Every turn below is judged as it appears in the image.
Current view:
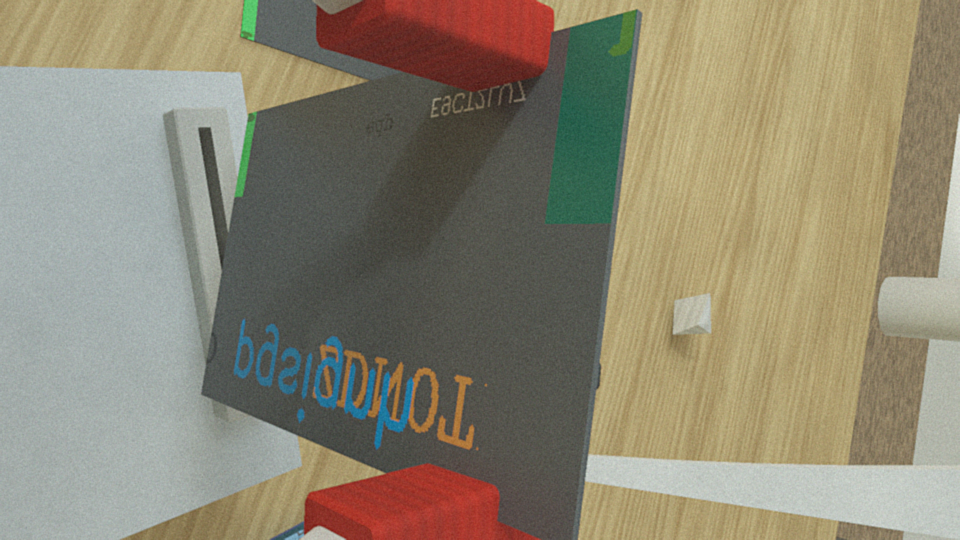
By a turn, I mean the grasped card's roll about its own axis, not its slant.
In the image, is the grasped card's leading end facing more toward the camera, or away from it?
Away
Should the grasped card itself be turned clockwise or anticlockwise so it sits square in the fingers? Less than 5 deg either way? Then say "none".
Anticlockwise
